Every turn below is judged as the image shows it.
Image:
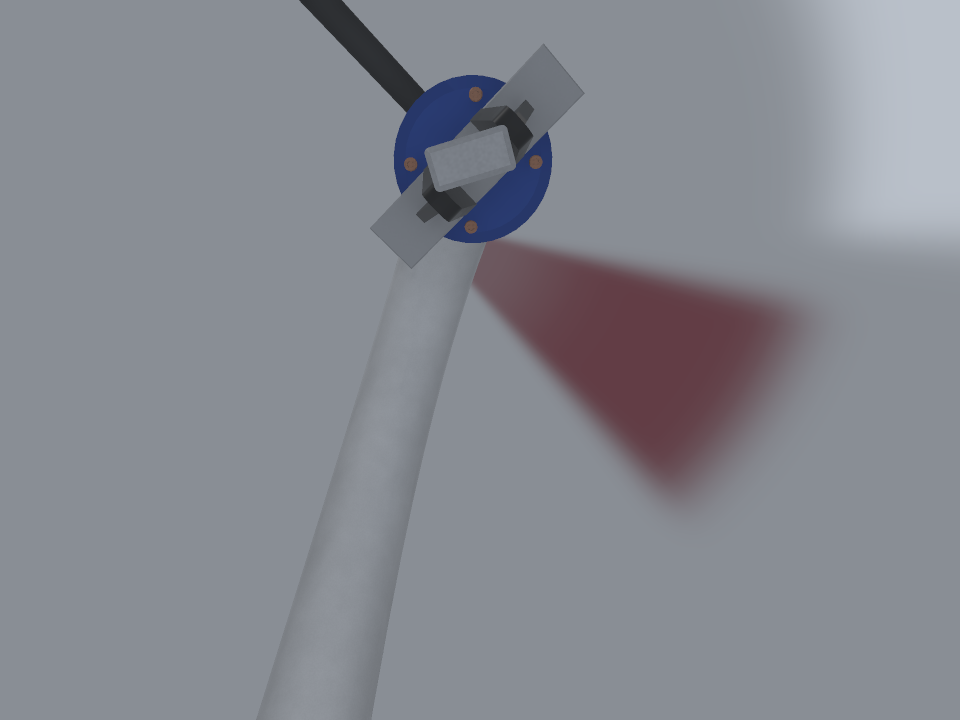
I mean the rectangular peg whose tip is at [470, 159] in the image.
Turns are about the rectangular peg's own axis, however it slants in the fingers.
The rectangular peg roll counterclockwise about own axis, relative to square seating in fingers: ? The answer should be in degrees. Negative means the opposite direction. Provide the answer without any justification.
-28
